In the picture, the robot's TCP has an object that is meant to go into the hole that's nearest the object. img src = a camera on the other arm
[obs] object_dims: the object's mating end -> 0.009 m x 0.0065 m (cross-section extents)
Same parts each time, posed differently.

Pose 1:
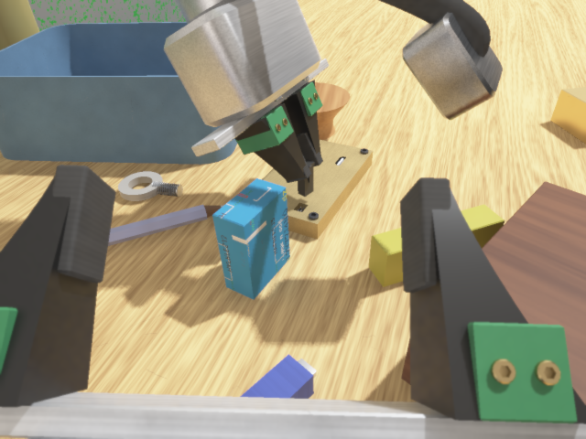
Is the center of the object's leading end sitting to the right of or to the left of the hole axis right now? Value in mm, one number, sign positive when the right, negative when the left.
3.7
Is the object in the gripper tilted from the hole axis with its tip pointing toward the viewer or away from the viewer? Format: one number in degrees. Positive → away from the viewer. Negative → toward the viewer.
0
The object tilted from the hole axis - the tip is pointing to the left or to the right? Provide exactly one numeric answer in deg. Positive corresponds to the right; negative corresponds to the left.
0

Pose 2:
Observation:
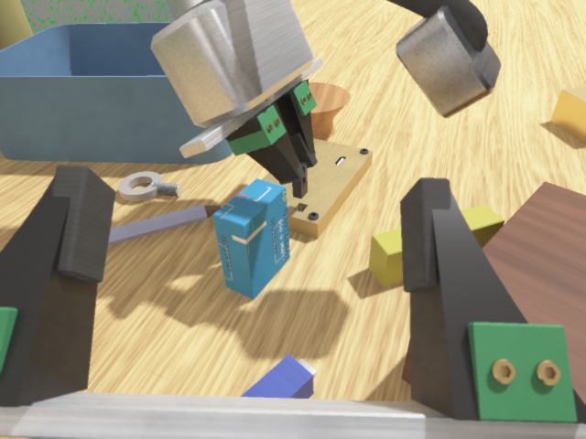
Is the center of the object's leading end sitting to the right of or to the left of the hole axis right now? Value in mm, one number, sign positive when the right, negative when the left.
-0.1
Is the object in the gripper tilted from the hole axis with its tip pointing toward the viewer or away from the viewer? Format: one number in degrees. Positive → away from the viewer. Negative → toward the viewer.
0
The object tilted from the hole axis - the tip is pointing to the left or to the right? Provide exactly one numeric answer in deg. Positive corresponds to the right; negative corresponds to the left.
1

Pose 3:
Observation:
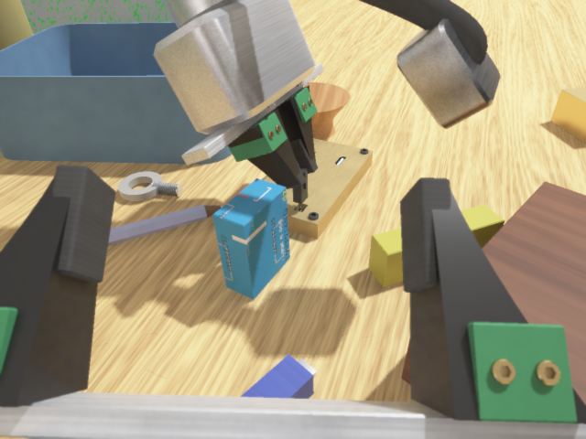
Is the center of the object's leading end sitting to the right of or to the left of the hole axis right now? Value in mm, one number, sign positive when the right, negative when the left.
0.0
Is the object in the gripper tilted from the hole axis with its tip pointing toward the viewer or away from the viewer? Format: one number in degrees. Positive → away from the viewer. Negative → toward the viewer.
0
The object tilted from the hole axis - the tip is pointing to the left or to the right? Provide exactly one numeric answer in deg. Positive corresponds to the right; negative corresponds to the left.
0

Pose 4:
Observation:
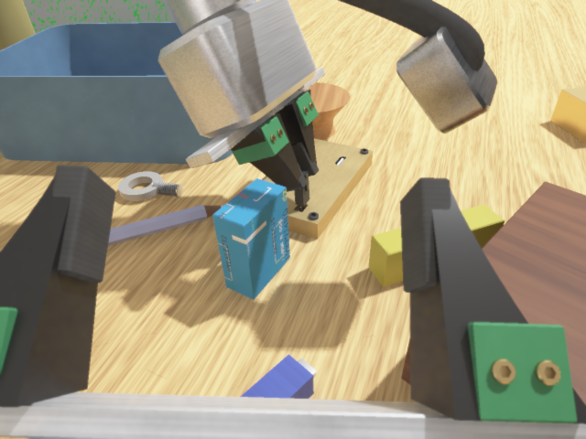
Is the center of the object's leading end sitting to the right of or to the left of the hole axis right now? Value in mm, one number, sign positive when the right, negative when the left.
1.3
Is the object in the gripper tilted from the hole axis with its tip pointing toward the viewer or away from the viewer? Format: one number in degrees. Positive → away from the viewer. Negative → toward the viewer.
-1
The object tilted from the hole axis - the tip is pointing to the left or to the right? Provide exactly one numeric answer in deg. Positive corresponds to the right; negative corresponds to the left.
2

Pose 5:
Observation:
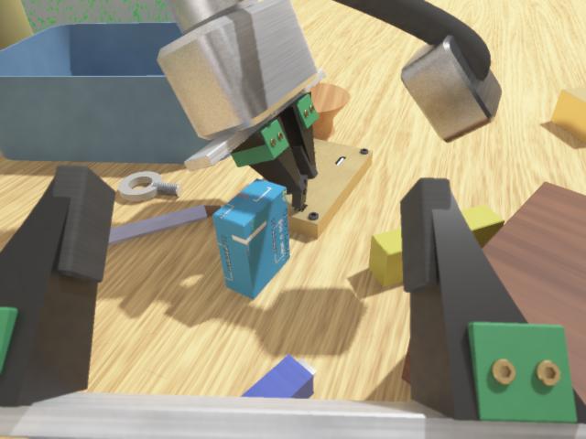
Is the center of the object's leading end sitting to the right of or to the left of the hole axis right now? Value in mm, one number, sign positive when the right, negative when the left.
-1.4
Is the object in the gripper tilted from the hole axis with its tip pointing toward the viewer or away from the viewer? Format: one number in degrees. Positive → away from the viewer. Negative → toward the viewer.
3
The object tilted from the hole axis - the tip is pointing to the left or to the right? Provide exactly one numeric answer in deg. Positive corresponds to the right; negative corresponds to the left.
-5

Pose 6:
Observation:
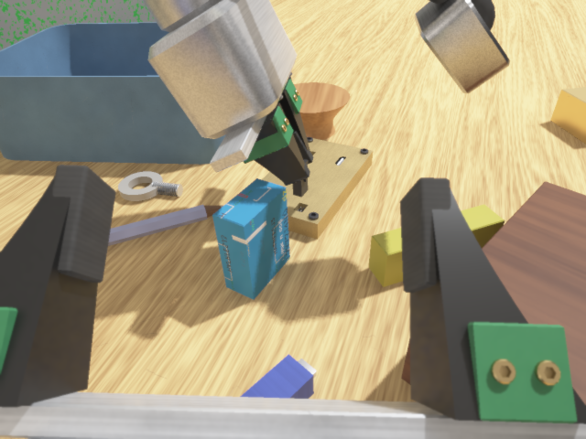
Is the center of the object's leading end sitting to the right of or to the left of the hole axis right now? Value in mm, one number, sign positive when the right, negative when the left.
0.1
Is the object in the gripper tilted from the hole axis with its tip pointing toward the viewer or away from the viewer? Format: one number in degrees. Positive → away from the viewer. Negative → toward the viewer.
0
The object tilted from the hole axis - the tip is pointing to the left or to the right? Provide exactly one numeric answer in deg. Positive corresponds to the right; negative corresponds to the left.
0

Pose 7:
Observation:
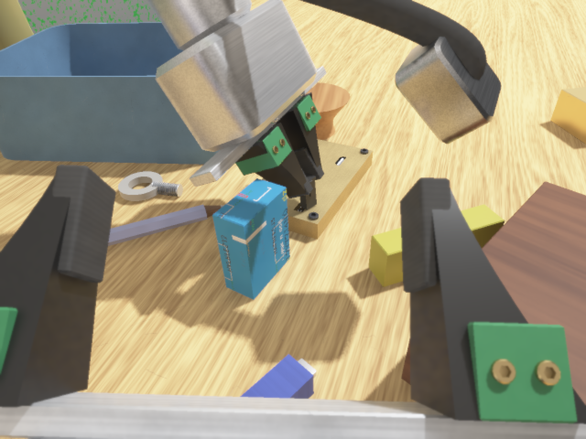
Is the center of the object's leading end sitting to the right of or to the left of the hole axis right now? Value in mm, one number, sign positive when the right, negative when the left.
5.5
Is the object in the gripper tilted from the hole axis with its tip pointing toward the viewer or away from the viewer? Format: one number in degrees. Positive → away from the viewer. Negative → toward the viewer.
3
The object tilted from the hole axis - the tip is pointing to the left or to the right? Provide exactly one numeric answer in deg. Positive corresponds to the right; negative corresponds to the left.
3

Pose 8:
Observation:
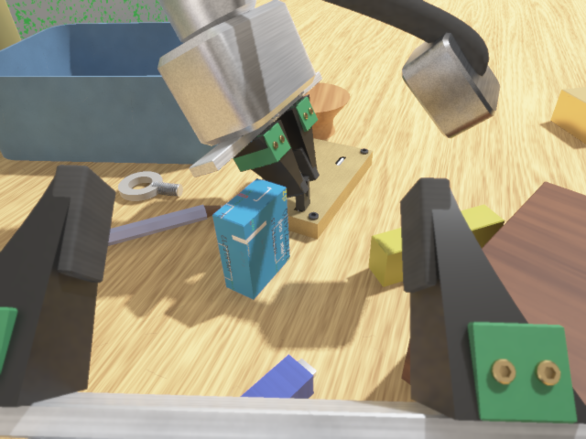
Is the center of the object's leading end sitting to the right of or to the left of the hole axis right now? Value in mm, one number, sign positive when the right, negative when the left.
1.7
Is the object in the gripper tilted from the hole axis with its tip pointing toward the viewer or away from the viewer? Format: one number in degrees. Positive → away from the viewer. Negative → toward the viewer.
1
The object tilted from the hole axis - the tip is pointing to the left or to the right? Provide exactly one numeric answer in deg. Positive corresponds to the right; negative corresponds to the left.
1
